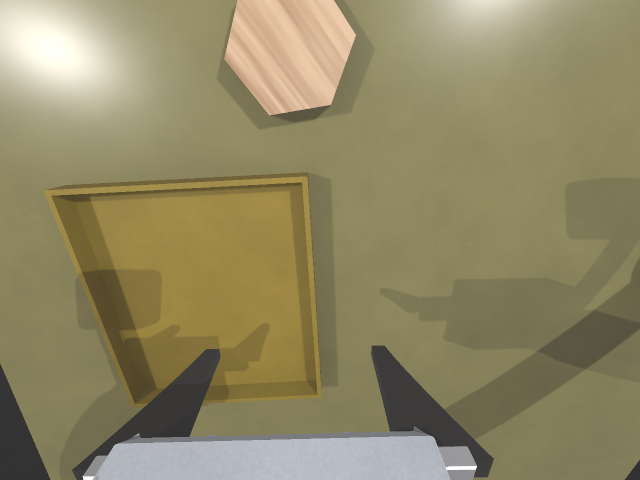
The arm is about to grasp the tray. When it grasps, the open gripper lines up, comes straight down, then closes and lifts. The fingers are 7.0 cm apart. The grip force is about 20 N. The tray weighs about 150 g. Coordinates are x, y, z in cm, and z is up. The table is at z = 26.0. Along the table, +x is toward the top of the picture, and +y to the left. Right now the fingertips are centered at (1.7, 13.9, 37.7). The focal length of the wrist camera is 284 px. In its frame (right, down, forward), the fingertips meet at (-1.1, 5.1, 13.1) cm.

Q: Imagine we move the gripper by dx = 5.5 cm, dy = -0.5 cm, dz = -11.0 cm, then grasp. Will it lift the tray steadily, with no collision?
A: Yes.

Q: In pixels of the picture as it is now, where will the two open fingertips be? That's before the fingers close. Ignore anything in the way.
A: (262, 187) and (355, 186)

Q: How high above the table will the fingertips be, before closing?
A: 0.7 cm

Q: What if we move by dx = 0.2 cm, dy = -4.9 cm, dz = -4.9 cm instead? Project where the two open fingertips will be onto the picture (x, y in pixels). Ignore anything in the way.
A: (322, 290) and (434, 288)

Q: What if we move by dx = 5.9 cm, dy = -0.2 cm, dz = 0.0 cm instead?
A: (206, 231) and (387, 229)

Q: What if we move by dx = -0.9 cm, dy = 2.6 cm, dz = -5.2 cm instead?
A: (206, 305) and (315, 302)

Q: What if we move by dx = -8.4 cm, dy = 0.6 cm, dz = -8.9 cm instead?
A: (257, 353) and (339, 351)

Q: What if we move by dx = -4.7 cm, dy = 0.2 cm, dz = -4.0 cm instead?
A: (244, 364) and (351, 361)

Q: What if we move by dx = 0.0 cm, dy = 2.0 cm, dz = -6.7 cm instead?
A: (220, 280) and (323, 278)

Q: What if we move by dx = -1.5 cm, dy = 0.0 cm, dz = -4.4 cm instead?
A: (244, 319) and (356, 317)

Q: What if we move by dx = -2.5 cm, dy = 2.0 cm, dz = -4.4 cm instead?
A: (214, 332) and (324, 330)
